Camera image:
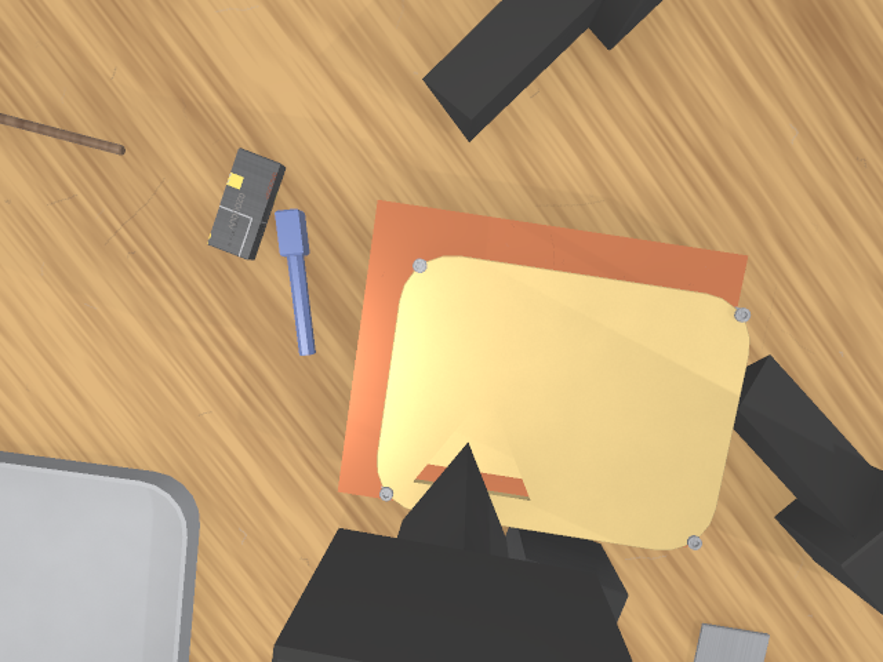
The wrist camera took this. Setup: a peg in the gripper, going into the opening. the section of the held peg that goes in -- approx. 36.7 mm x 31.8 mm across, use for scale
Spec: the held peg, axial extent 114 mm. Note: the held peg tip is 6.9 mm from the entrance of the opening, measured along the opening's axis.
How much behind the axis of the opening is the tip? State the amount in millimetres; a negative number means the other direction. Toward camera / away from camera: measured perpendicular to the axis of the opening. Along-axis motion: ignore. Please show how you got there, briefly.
Tip at (458, 500), opening at (476, 458)
Gap along the axis ≈ 6.9 mm
Pushed straight in, it lands at (458, 492)
Its miss has a component of 33.2 px away from the viewer
Scale that way ≈ 2.71 px/mm
Offset = 33.2 / 2.71 = 12.3 mm
Final answer: +12.3
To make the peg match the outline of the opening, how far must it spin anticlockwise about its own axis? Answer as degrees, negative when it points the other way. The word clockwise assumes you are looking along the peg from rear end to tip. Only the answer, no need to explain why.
0
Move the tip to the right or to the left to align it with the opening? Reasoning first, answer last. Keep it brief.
Tip at (458, 500), opening at (476, 458)
Gap along the axis ≈ 6.9 mm
Pushed straight in, it lands at (458, 492)
Its miss has a component of 20.2 px to the left
Scale that way ≈ 2.8 px/mm
Offset = 20.2 / 2.8 = 7.2 mm
Final answer: right
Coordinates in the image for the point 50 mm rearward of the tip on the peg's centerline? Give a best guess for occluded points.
(452, 581)
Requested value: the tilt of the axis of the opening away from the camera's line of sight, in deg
19°
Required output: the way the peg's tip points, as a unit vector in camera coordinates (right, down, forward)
[0.06, -0.09, 0.99]
